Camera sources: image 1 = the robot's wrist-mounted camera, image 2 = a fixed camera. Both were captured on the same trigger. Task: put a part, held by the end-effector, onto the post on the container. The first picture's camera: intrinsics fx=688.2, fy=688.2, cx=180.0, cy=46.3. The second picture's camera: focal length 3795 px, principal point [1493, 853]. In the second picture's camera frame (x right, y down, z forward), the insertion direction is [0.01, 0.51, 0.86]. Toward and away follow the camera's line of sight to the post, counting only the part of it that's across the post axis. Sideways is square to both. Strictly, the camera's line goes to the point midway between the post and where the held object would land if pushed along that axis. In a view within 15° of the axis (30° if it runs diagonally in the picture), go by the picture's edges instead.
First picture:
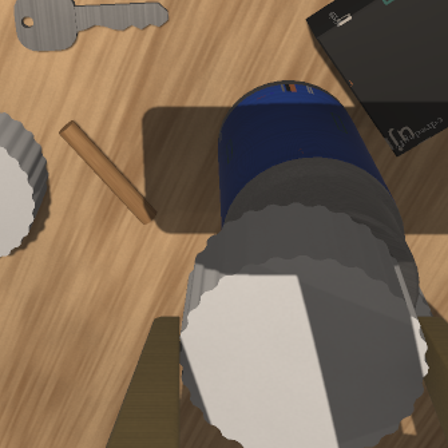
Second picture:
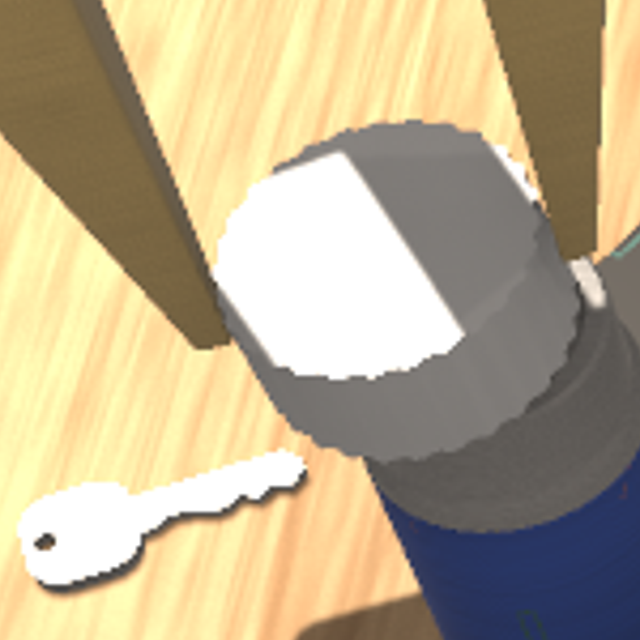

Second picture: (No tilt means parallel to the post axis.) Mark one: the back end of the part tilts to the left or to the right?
left

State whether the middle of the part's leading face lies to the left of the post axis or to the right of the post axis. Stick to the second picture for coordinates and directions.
Left
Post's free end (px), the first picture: [326, 293]
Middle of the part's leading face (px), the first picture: [294, 299]
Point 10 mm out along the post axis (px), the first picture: [334, 322]
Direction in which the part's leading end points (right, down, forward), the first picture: [0.10, -0.28, 0.96]
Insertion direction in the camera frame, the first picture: [0.03, -0.30, 0.95]
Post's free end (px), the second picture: [471, 323]
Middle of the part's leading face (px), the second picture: [420, 331]
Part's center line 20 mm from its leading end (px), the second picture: [377, 248]
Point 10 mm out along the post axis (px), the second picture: [455, 282]
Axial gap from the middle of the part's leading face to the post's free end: 2 mm
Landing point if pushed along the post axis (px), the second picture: [423, 338]
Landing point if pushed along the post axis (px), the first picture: [293, 294]
